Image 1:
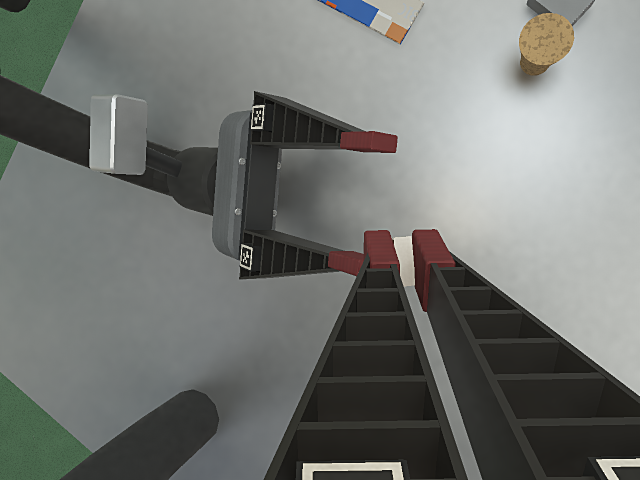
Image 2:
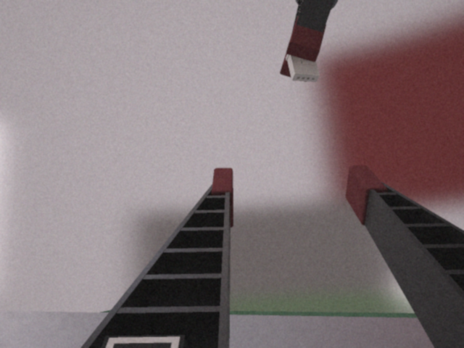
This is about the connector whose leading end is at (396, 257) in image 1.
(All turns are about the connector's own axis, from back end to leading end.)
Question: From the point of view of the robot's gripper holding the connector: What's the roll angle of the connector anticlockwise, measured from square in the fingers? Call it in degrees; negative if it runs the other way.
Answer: 4

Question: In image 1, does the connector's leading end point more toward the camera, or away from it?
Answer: away

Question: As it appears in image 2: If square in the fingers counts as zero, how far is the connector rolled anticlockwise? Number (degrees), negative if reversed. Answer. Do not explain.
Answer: -4
